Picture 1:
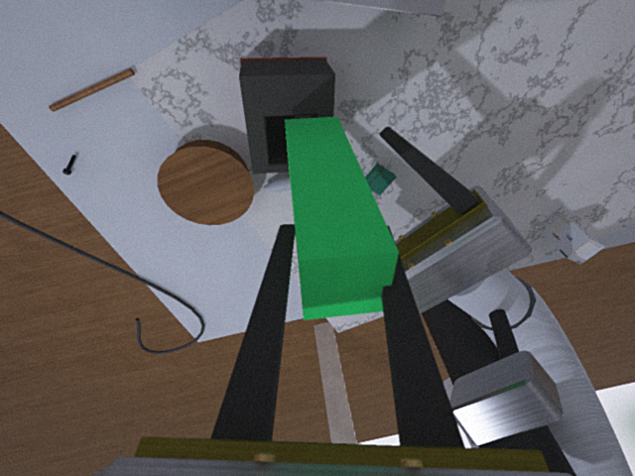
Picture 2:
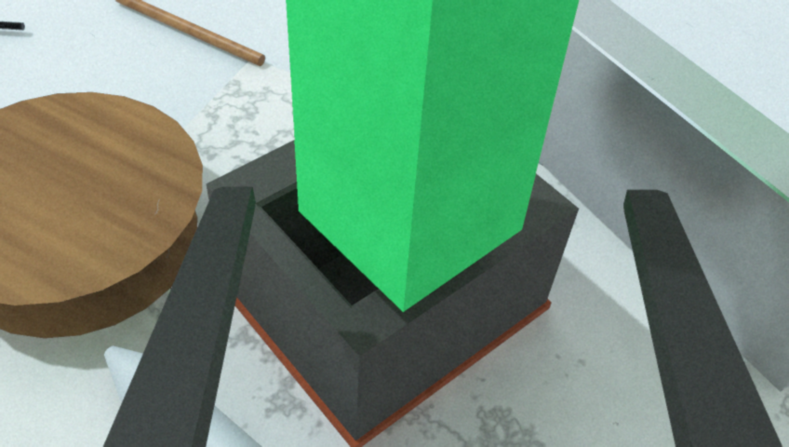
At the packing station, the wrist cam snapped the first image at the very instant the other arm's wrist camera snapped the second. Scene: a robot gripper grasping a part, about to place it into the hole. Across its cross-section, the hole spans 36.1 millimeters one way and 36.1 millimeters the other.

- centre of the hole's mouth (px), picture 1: (292, 141)
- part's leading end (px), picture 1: (312, 143)
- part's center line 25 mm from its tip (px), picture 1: (316, 159)
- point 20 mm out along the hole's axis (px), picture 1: (294, 153)
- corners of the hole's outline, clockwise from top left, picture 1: (264, 117), (317, 115), (316, 162), (269, 164)
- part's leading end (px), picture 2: (410, 220)
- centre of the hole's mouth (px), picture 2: (365, 215)
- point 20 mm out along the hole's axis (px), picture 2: (368, 157)
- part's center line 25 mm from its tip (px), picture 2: (417, 137)
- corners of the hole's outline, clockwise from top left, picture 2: (260, 204), (377, 142), (471, 227), (351, 303)
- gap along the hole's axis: 9.6 mm
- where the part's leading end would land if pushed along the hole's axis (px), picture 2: (407, 246)
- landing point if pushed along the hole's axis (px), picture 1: (310, 137)
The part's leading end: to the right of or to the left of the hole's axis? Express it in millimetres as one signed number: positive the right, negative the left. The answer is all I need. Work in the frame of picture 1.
13.4
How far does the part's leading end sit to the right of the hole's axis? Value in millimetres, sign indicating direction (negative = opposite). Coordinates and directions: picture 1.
13.4
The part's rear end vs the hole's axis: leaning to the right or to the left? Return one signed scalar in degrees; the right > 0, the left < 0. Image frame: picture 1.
-1.3
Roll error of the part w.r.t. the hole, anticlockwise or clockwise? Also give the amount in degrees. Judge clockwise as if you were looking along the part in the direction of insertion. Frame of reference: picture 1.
1.5 degrees anticlockwise
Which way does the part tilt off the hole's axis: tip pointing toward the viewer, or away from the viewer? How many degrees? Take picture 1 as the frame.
0.7 degrees away
